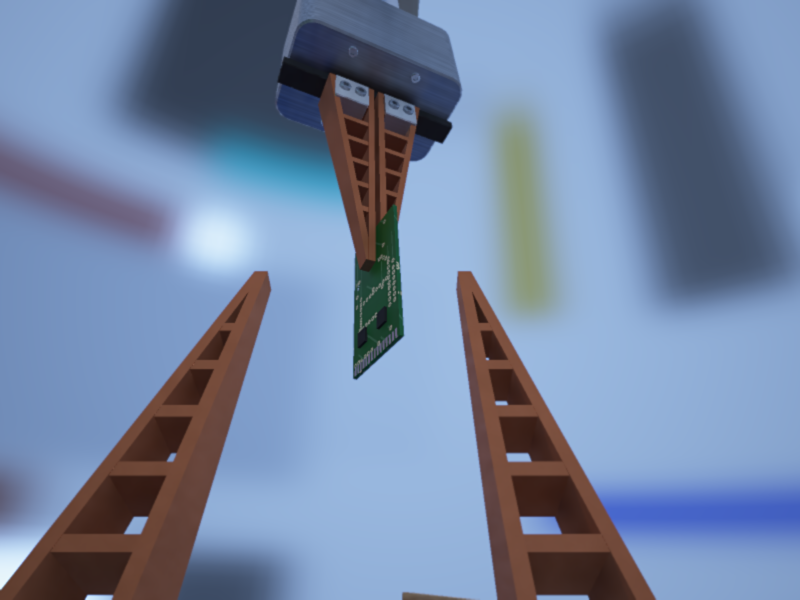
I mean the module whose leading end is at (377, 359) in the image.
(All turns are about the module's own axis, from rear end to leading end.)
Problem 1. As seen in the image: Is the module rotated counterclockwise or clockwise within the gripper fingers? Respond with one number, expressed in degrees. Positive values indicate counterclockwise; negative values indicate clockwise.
-7
